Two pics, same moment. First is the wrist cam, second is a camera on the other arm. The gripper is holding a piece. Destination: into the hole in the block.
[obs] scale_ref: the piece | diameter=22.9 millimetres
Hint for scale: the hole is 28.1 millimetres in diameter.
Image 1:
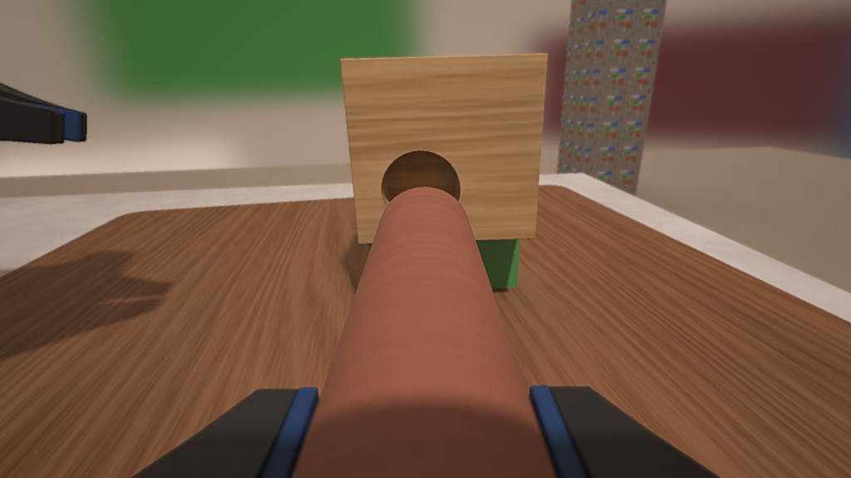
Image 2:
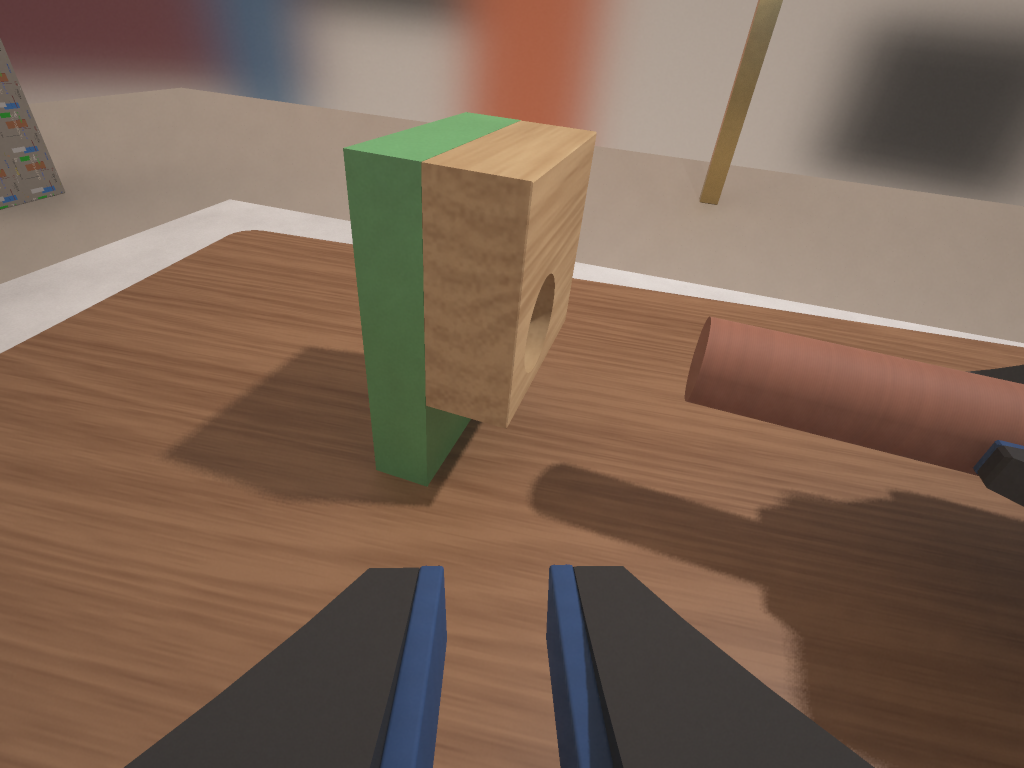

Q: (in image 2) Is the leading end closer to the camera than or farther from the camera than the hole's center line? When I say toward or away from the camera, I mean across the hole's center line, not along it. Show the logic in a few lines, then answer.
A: Image 2: leading end at (697, 359), hole at (540, 324)
Image 1: leading end at (424, 230), hole at (420, 190)
Let g be the gap along the axis, d the offset away from image 2's camera, and s the offset downward in image 2
s ≈ -0.5 mm
In image 2 it looks 42.0 mm out along the axis: 0.98 g + 0.19 d = 42.0
In image 1 it looks 1.3 mm across the axis (right is positive): 0.91 d - 0.43 s = 1.3
Solving: g = 42.6 mm, d = 1.2 mm
So: Farther
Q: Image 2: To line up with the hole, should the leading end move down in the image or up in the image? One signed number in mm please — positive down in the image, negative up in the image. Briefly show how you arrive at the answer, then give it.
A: Leading end at (697, 359), hole at (540, 324)
Gap along the axis ≈ 42.6 mm
Pushed straight in, it lands at (541, 322)
Its miss has a component of 1.9 px up in the image
Scale that way ≈ 3.61 px/mm
Offset = 1.9 / 3.61 = 0.5 mm
So: 0.5
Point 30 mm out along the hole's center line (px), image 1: (419, 215)
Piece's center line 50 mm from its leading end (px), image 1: (424, 351)
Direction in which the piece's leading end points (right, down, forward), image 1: [-0.02, -0.35, 0.94]
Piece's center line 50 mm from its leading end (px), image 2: (911, 409)
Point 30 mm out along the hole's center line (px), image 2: (648, 349)
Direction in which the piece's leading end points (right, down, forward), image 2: [-0.94, -0.25, 0.22]
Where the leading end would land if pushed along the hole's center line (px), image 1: (424, 191)
